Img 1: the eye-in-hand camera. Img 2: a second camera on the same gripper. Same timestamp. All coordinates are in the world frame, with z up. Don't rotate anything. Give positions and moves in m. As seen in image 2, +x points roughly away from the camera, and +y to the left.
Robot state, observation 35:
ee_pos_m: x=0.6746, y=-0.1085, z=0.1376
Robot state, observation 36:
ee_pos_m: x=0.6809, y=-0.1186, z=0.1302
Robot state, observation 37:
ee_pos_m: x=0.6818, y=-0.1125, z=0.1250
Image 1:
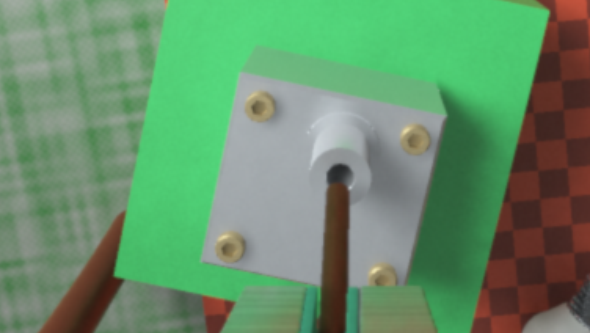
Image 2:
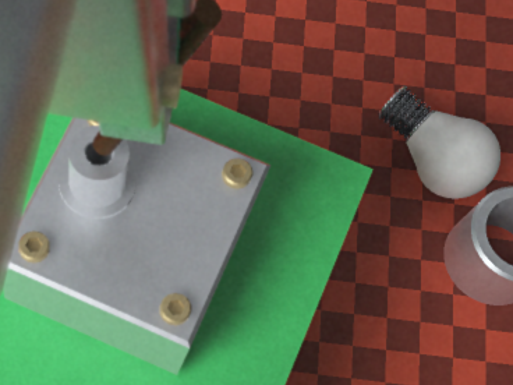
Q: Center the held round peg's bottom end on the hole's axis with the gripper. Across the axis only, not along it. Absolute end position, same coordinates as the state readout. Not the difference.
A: x=0.6822, y=-0.1117, z=0.1250

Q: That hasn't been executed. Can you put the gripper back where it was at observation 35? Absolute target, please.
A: x=0.6746, y=-0.1085, z=0.1376
